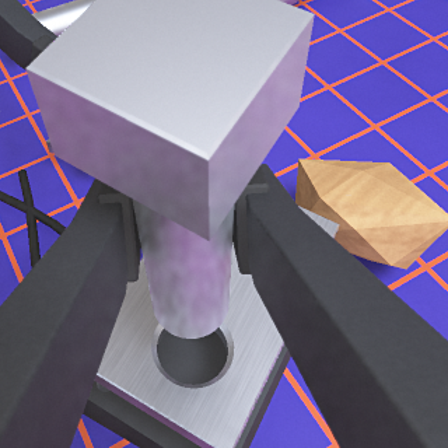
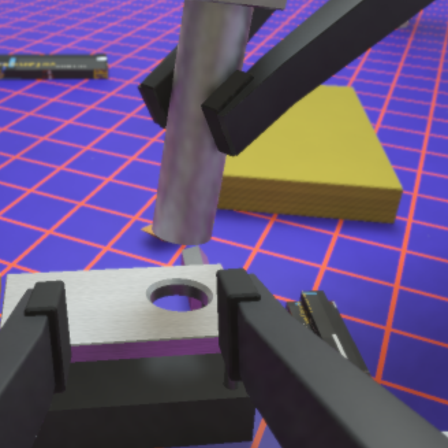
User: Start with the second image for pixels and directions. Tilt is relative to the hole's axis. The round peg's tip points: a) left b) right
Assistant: a

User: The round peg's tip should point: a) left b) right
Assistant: b

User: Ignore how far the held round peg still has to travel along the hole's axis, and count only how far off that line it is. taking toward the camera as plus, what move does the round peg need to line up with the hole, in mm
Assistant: -2.1 mm

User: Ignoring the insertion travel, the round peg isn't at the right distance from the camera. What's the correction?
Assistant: Move it farther from the camera.

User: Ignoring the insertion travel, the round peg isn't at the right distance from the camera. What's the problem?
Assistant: It's too close to the camera.
